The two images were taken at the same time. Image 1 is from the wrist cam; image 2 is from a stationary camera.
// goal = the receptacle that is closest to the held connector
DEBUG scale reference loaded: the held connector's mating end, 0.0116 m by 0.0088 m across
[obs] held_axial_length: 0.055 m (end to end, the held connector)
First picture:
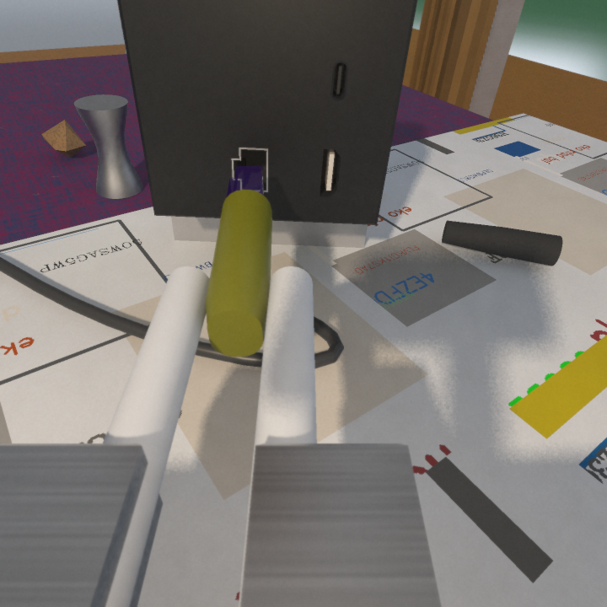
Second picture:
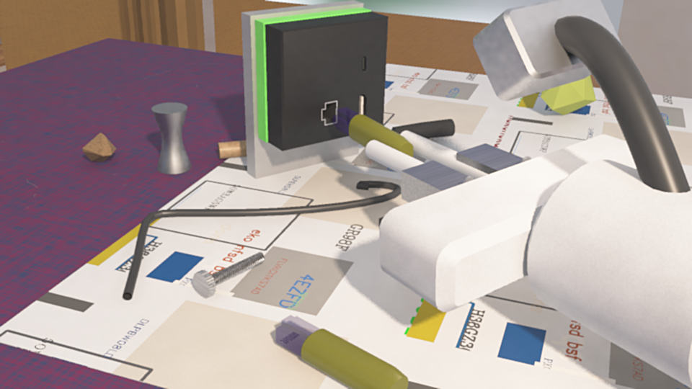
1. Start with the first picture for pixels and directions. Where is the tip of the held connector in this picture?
(251,185)

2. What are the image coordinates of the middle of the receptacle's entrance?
(253,170)

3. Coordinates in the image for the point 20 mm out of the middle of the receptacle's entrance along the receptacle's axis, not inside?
(248,203)

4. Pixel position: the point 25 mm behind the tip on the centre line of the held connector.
(245,239)

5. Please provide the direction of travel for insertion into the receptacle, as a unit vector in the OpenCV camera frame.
[-0.01, -0.64, 0.76]

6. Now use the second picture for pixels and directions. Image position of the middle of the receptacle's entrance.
(330,113)

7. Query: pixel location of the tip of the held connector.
(341,117)

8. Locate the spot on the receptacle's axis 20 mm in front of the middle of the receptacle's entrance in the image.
(351,123)

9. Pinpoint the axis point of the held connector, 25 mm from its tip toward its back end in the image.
(368,133)

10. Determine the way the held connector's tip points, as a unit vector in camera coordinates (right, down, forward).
[-0.59, -0.40, 0.70]

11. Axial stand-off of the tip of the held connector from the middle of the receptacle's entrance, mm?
10 mm

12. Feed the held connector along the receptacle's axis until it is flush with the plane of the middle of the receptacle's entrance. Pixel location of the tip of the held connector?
(330,112)

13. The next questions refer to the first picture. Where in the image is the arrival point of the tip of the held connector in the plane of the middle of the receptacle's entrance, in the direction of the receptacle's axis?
(253,169)

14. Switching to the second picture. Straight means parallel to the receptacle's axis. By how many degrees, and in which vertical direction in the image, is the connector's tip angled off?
2° up

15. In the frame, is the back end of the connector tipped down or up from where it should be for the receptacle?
down

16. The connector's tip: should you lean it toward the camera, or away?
away

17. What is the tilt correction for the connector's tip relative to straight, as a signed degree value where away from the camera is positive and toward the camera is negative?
+3°

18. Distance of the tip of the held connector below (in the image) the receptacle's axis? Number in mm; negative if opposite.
0

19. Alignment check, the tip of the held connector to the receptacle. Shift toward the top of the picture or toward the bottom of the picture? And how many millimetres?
0 mm

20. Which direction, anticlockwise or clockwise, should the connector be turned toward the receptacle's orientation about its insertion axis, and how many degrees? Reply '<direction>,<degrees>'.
clockwise,3

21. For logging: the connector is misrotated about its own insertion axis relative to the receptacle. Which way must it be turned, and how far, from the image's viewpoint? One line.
clockwise 3 degrees
